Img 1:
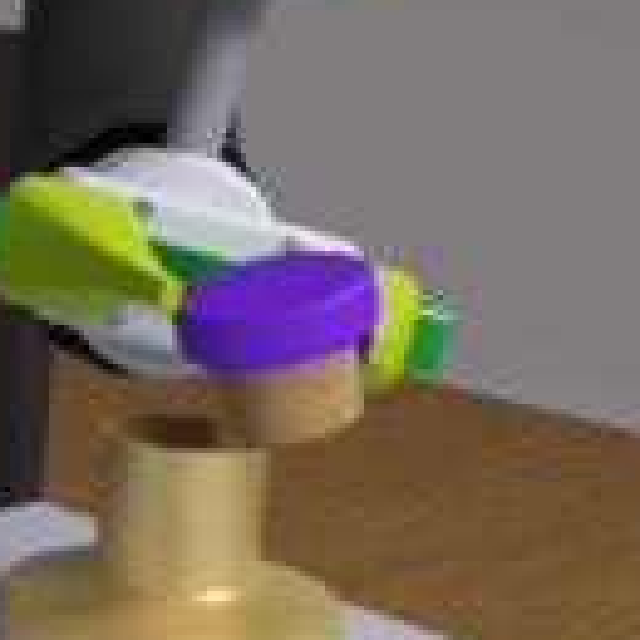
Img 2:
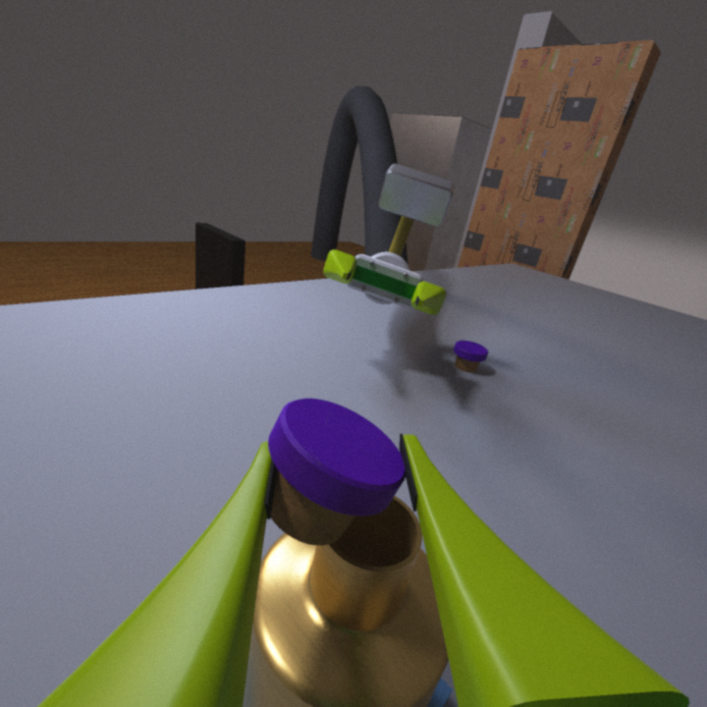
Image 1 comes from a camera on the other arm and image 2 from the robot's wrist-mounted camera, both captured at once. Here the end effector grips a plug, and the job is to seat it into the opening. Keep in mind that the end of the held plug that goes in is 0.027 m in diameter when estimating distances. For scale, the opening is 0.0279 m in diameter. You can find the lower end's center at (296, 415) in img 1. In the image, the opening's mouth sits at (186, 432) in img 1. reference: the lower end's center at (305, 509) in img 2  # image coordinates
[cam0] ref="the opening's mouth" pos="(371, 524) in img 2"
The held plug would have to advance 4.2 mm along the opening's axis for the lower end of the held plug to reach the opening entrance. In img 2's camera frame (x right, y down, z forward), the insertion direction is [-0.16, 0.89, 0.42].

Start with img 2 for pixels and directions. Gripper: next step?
Tilt the plug's top 17 deg left and 9 deg closer to the camera, pivoting on its lower end. Move the plug 20 mm right and 4 mm farther from the camera. Then push it straight in.
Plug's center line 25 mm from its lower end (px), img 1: (272, 290)
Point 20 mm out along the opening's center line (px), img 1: (197, 325)
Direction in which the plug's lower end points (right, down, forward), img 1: [0.16, 0.86, 0.49]
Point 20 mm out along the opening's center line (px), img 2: (384, 473)
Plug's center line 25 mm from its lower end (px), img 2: (344, 440)
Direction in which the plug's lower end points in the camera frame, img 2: [-0.45, 0.85, 0.27]
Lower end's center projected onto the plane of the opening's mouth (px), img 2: (303, 519)
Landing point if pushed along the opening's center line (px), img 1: (294, 437)
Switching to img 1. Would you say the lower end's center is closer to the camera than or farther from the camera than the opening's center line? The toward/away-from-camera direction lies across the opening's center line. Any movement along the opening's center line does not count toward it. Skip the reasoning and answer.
Farther
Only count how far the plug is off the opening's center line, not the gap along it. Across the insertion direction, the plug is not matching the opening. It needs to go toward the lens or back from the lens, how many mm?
Toward the lens, 4 mm.
